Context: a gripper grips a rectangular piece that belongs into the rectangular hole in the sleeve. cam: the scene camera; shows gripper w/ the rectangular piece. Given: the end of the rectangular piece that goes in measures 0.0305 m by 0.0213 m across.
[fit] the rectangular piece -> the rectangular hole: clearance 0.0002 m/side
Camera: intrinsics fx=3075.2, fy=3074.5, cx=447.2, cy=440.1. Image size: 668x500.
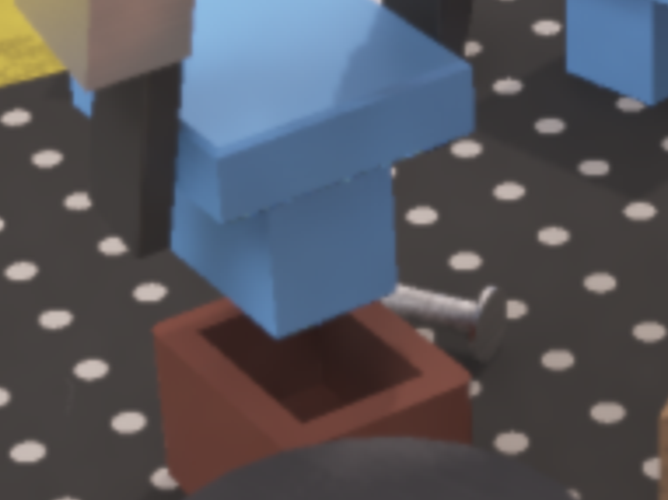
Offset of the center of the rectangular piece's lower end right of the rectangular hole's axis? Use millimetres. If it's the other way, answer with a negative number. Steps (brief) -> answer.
Bottom at (283, 277), rectangular hole at (309, 352)
Gap along the axis ≈ 10.0 mm
Pushed straight in, it lands at (288, 332)
Its miss has a component of 19.7 px left
Scale that way ≈ 6.53 px/mm
Offset = 19.7 / 6.53 = 3.0 mm
Answer: -3.0
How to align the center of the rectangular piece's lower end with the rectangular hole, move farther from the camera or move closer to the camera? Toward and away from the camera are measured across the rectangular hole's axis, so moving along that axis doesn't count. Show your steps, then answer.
Bottom at (283, 277), rectangular hole at (309, 352)
Gap along the axis ≈ 10.0 mm
Pushed straight in, it lands at (288, 332)
Its miss has a component of 22.0 px farther from the camera
Scale that way ≈ 3.61 px/mm
Offset = 22.0 / 3.61 = 6.1 mm
Answer: closer
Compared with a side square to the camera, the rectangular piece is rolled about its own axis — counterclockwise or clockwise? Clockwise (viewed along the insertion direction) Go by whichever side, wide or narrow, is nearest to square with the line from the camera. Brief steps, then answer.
Across its bottom, its midline runs from (230, 297) to (336, 257)
Square to the camera, that would run from (221, 281) to (345, 272)
So it's rolled about 30° counterclockwise
Answer: counterclockwise
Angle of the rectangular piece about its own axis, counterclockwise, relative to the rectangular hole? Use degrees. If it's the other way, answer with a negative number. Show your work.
Across its bottom, its midline runs from (230, 297) to (336, 257)
Matched to the rectangular hole, that would run from (230, 297) to (336, 257)
So it's rolled about 0°
Answer: 0
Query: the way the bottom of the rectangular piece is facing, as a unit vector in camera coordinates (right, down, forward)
[0.03, 0.81, 0.58]
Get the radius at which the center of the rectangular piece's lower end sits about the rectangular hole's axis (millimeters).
6.8 mm
